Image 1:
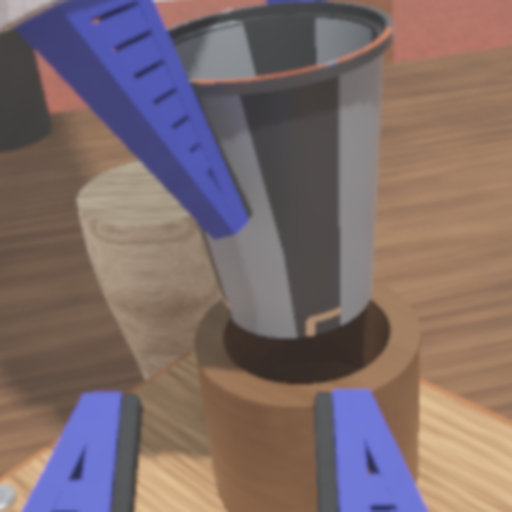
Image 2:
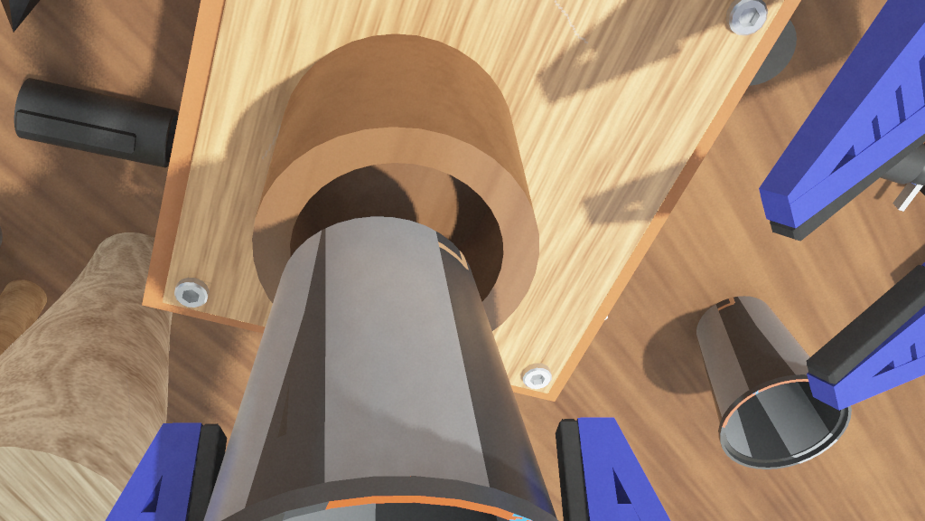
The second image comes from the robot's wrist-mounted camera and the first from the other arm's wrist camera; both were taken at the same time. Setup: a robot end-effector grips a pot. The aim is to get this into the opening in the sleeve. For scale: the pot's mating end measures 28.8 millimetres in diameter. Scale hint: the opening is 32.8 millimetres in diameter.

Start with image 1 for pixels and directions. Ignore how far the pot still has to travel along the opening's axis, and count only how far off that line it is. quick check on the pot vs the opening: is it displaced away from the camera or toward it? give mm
away from the camera, 3.6 mm

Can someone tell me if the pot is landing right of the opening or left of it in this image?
It's landing left of it.

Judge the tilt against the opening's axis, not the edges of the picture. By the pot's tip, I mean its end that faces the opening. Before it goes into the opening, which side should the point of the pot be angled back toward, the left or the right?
It should be angled back toward the left.

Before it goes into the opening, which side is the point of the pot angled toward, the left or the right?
It's angled toward the right.
